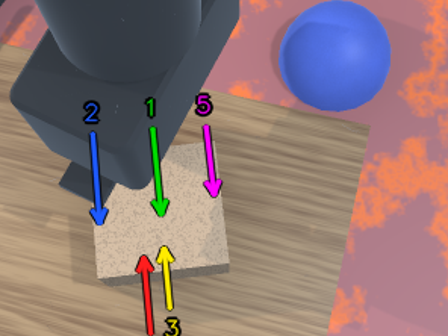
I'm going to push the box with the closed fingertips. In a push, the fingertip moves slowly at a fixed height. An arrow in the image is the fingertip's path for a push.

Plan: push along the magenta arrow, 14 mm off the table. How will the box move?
It slides, and turns clockwise by about 35° (seen from above).
